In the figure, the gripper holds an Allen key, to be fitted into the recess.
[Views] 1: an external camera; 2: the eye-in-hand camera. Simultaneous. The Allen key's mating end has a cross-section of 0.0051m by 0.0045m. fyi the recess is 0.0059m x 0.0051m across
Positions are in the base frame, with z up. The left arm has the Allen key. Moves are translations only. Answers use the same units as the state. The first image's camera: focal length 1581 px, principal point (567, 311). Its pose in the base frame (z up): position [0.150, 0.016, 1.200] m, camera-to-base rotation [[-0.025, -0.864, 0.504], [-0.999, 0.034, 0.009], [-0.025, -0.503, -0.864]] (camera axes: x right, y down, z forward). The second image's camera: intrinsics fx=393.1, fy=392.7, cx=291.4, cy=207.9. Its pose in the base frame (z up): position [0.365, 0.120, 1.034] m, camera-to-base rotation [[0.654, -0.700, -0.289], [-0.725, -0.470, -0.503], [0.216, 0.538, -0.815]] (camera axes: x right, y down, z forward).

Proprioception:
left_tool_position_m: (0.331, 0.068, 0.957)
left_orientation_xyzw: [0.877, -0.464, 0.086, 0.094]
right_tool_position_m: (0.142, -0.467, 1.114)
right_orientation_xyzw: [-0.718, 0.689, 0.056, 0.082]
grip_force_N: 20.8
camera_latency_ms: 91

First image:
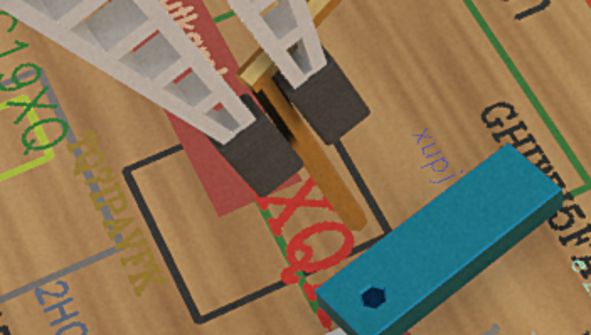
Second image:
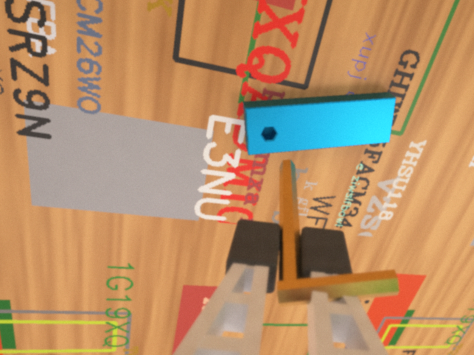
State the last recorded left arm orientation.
[0.877, -0.464, 0.086, 0.094]

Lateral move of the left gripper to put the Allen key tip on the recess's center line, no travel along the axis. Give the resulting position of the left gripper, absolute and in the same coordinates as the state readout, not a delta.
(0.330, 0.068, 0.957)

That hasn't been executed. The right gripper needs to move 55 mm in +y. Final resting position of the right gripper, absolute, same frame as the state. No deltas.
(0.142, -0.412, 1.114)
